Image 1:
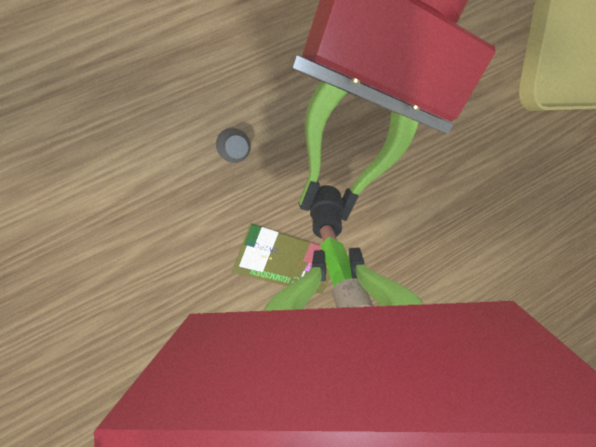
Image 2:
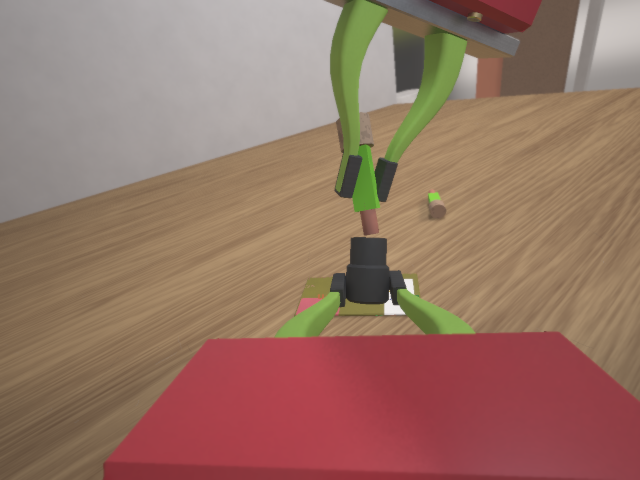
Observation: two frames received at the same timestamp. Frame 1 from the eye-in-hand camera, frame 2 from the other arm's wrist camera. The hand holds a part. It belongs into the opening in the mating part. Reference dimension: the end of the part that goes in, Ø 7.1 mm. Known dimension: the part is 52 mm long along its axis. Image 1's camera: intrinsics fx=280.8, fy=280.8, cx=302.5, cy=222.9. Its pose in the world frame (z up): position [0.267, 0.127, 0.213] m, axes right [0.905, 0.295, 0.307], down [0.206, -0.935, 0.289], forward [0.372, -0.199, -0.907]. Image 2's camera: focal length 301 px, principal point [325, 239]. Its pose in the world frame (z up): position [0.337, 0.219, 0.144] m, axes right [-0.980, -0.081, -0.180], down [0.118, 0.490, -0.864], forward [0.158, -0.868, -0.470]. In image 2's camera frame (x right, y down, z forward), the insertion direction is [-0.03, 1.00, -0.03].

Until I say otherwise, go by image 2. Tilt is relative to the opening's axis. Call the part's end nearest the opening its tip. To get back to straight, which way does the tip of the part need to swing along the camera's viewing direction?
Toward the camera

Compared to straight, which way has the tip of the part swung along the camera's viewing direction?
Away from the camera

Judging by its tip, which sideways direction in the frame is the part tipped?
Right

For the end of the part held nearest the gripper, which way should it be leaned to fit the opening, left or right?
right
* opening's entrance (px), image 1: [327, 229]
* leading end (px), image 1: [326, 229]
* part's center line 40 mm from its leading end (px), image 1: [348, 290]
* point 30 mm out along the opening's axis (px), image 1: [329, 273]
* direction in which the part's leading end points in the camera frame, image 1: [-0.19, -0.66, 0.72]
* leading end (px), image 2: [371, 234]
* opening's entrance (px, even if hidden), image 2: [368, 238]
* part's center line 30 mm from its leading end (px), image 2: [360, 168]
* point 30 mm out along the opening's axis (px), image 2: [370, 173]
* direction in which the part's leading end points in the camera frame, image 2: [0.17, 0.98, 0.06]
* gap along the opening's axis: 1.8 mm
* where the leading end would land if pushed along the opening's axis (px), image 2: [371, 238]
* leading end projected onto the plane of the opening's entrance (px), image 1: [325, 227]

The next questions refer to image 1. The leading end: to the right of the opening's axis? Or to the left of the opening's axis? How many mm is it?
left, 0.7 mm
